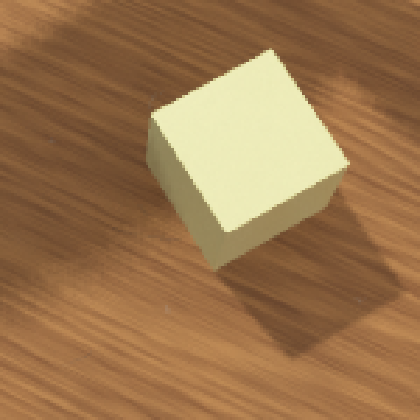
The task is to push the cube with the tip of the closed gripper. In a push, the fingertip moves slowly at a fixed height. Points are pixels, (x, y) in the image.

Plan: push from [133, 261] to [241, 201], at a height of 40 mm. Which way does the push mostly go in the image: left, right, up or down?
right

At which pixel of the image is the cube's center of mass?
[241, 162]

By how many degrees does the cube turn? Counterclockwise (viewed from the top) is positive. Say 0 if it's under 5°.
18
